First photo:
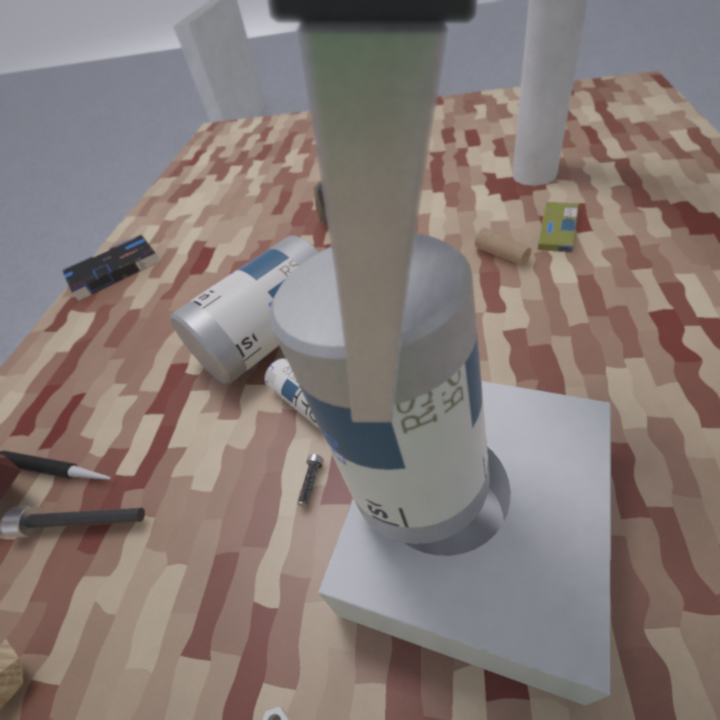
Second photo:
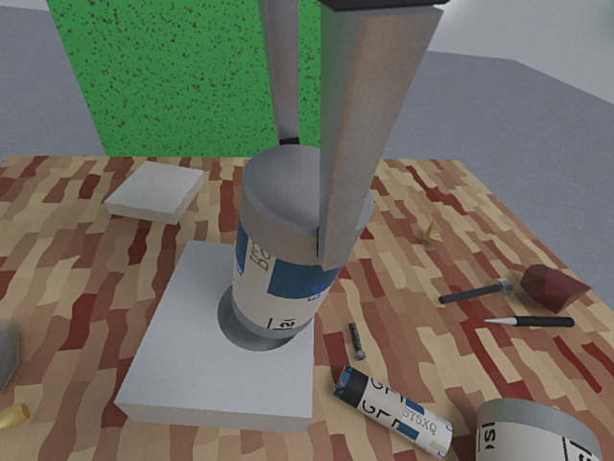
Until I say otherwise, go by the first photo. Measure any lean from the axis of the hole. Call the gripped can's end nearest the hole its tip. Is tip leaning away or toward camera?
toward

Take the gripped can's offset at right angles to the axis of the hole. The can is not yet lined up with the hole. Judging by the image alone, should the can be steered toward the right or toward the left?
Toward the right

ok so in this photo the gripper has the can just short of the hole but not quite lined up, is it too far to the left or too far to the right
too far to the left

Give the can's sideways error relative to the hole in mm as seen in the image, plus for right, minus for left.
-8.4 mm

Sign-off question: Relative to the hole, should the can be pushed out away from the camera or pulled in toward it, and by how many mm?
Out away from the camera, 1.0 mm

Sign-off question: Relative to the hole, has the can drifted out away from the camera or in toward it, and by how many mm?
In toward the camera, 1.0 mm

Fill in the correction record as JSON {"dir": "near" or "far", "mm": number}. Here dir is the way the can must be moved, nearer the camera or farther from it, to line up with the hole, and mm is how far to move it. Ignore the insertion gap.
{"dir": "far", "mm": 1.0}

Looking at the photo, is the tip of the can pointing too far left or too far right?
It's pointing too far right.

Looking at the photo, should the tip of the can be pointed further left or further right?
It should be pointed further left.
